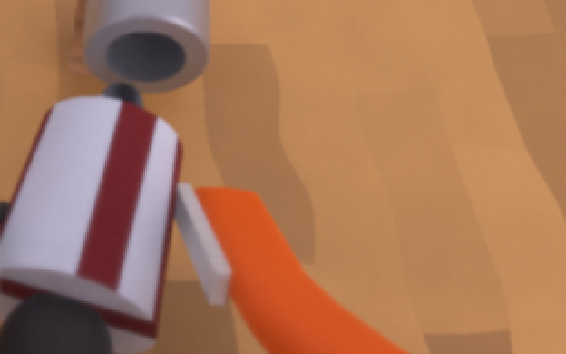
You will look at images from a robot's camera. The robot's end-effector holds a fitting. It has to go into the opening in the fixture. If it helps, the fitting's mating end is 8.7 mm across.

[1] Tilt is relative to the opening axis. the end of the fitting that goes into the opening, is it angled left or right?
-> right

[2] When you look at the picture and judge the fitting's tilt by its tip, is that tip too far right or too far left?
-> The tip is too far right.

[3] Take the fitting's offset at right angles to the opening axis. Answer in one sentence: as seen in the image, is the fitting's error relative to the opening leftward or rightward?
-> Its error is leftward.

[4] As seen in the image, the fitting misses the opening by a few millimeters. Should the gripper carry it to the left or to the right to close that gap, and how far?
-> To the right, 2.5 mm

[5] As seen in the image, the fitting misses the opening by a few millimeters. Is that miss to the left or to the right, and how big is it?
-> To the left, 2.5 mm

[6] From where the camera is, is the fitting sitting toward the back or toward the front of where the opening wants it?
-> back

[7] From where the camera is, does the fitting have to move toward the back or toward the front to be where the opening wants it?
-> front
